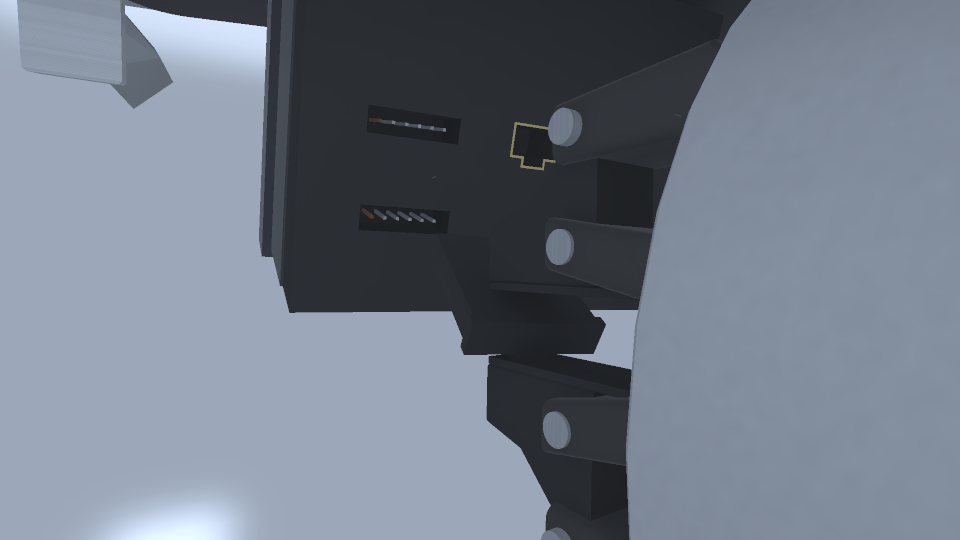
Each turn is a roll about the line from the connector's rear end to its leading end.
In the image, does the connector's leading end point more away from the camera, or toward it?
Away
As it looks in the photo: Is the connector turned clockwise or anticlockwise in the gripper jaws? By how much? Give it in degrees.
Clockwise, 2°
